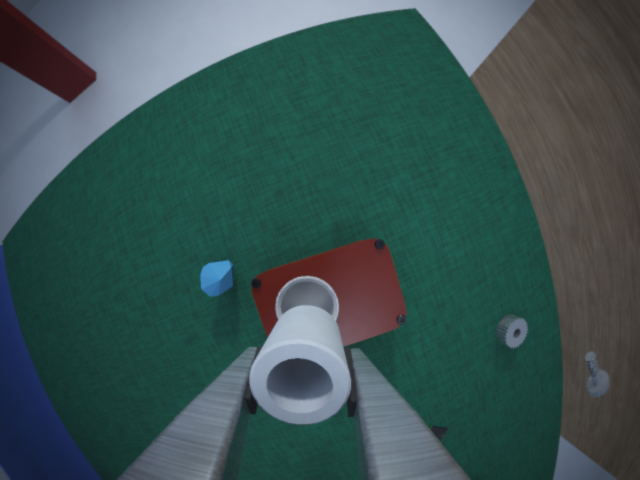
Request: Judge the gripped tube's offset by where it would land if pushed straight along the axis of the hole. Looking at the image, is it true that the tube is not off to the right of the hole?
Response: No
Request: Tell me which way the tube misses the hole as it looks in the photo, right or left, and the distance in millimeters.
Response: Right, 1.6 millimeters
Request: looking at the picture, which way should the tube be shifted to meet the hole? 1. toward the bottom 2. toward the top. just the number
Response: 2
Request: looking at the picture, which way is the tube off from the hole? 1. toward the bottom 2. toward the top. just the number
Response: 1
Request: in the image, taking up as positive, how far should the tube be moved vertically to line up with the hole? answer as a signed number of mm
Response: +7.6 mm
